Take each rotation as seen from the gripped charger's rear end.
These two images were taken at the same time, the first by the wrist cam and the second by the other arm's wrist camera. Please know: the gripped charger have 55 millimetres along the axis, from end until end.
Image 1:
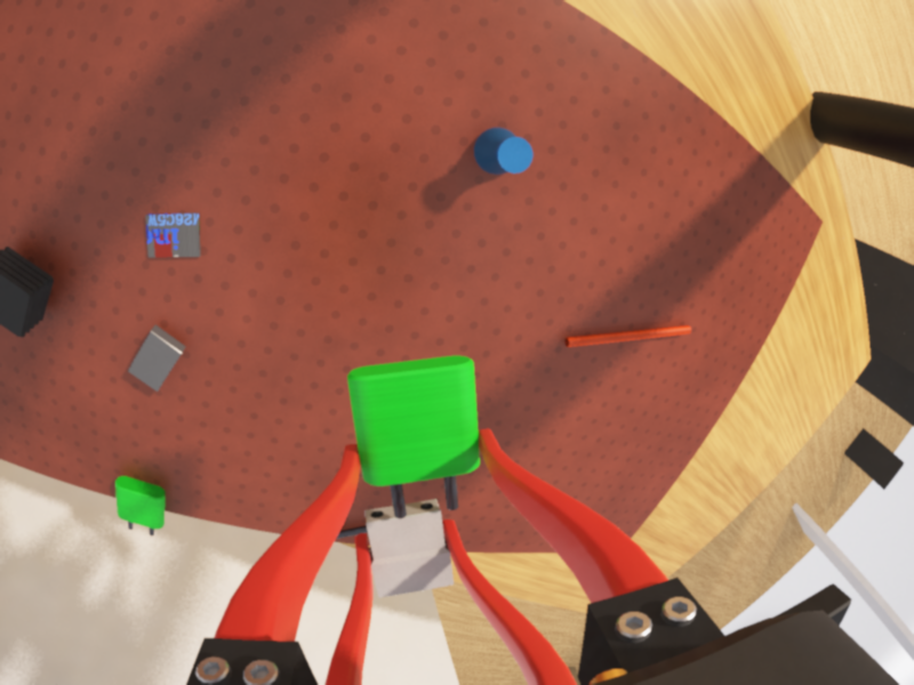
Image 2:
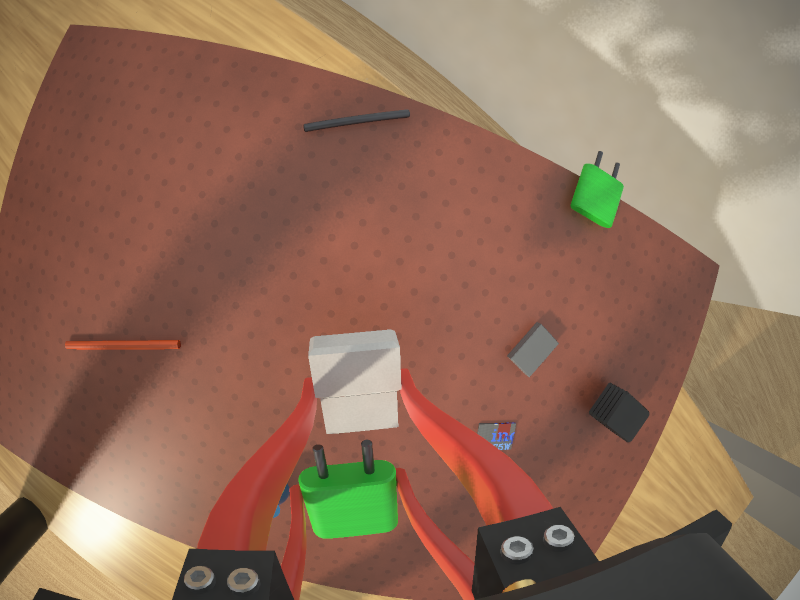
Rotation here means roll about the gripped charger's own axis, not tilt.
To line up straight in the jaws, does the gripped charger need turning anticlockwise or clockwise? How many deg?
5° clockwise
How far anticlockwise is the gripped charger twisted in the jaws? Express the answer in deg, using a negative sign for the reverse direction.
5
